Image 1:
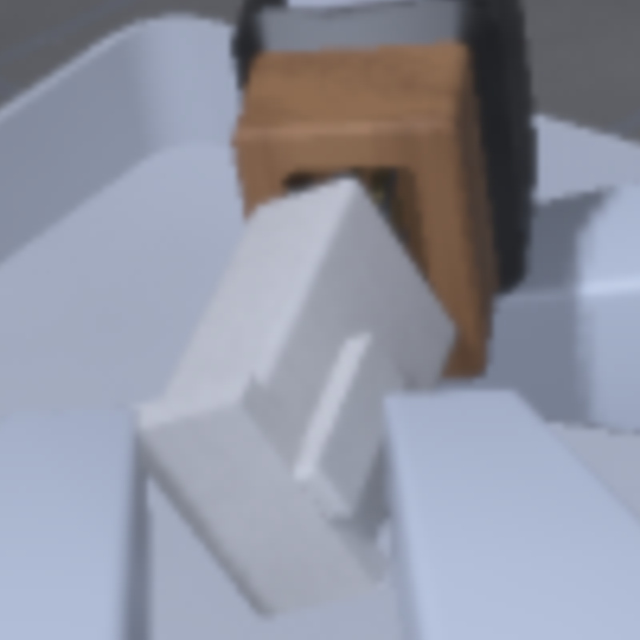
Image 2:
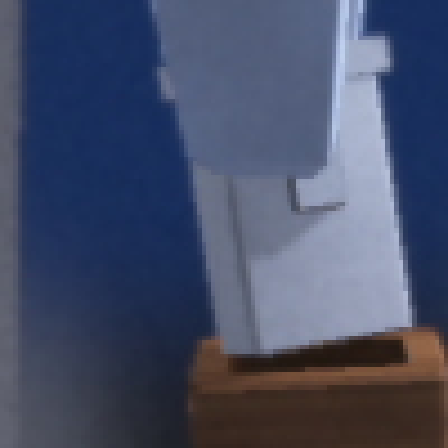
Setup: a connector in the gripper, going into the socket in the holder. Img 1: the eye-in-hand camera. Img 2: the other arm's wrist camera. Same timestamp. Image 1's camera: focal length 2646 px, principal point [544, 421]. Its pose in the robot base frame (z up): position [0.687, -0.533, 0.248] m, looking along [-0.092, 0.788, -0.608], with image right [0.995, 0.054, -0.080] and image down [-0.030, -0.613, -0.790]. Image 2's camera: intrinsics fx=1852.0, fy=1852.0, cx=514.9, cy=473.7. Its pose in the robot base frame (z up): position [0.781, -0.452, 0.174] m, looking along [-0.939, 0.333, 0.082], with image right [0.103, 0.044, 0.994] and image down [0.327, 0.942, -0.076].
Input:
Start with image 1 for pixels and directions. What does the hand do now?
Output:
Swing the connector's tail end 8 degrees right and 8 degrees closer to the camera, pivoting on its tip. Twist it 23 degrees clockwise, as seen from its tail end. Then push it straight in.

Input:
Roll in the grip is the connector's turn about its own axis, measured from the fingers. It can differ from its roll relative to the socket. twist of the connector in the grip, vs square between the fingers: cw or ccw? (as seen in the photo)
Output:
ccw
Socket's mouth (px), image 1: [362, 261]
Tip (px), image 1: [358, 270]
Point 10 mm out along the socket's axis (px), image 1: [339, 374]
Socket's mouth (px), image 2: [317, 355]
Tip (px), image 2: [316, 342]
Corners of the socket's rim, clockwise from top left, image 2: [229, 345], [403, 337], [409, 365], [226, 374]
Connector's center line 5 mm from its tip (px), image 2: [304, 264]
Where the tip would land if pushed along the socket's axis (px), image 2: [317, 354]
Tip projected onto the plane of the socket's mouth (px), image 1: [359, 262]

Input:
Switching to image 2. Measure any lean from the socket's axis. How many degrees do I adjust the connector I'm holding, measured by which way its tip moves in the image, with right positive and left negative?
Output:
-5°

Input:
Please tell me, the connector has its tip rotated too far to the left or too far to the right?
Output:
Too far to the right.

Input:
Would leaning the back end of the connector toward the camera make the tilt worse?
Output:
No
